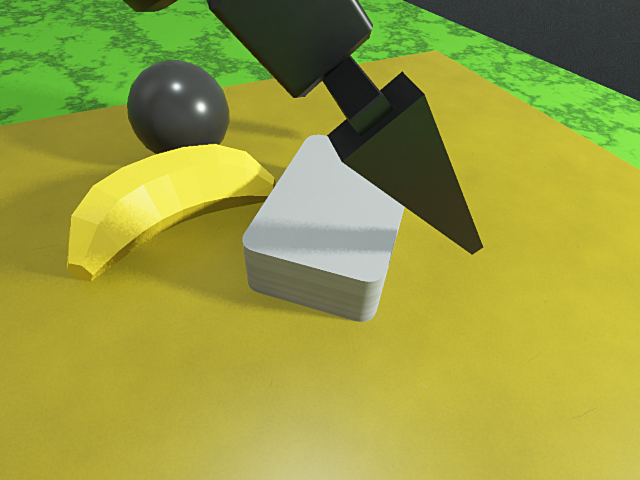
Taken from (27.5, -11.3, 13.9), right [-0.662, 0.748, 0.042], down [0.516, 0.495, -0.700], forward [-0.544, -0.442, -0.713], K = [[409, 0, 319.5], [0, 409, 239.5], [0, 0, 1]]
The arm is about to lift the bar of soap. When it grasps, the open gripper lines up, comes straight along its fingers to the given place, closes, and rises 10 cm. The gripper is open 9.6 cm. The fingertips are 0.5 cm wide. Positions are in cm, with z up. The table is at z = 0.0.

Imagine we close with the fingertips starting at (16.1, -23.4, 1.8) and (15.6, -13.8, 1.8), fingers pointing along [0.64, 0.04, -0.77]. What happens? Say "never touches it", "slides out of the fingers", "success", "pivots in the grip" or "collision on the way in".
success
